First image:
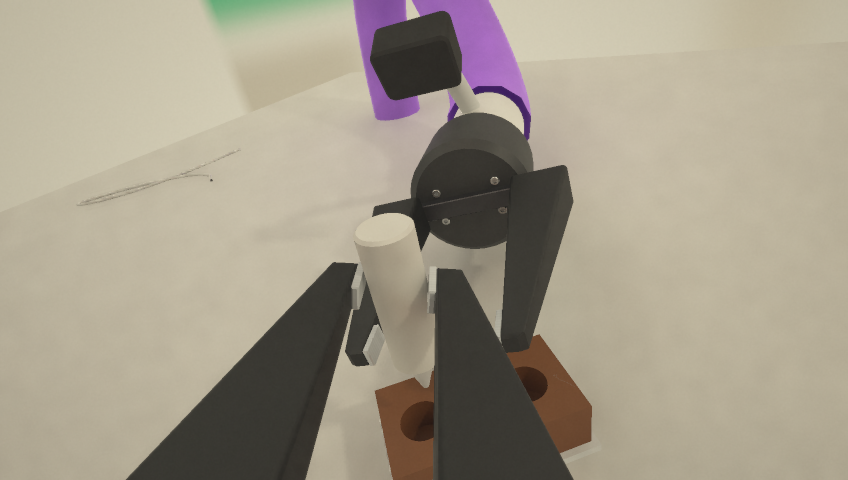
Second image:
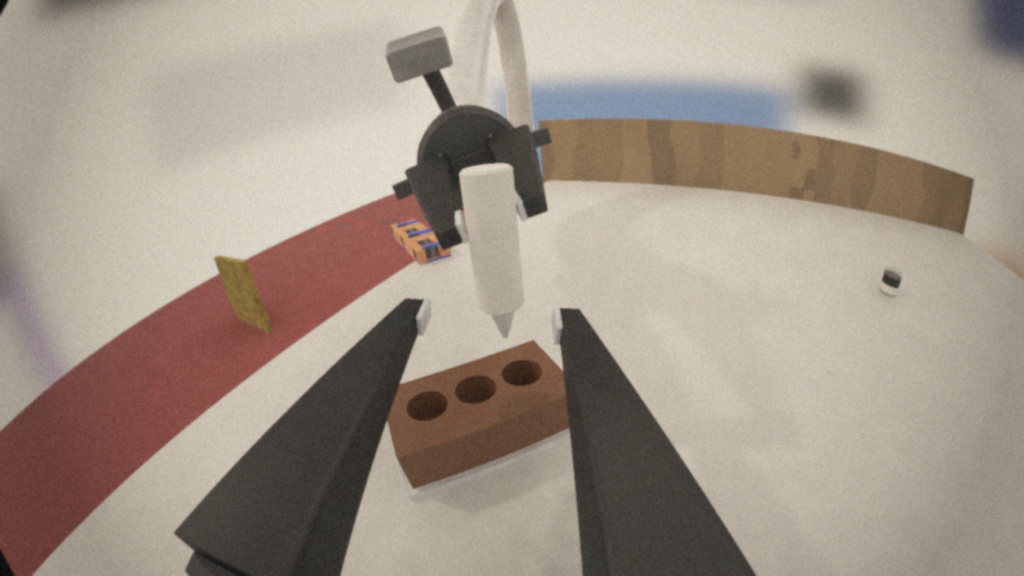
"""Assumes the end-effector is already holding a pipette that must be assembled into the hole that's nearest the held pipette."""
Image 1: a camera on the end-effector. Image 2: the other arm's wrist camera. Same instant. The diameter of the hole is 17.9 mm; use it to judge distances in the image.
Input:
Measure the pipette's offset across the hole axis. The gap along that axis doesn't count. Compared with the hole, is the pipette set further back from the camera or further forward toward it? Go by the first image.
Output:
Further forward

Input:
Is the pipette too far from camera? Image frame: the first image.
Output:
No

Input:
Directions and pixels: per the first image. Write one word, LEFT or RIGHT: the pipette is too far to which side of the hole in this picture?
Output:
RIGHT
